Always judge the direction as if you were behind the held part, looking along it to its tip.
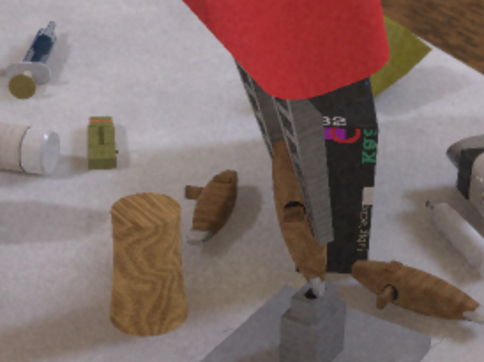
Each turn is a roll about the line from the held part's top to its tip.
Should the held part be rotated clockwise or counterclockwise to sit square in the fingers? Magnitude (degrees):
Counterclockwise, 26 degrees
